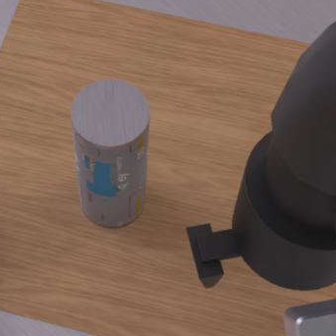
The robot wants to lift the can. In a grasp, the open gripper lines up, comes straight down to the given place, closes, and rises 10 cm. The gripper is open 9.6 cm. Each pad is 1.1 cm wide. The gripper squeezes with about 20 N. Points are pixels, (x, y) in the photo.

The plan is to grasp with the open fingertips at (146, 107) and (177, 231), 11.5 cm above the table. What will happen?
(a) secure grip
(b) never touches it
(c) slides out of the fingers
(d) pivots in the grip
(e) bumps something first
e
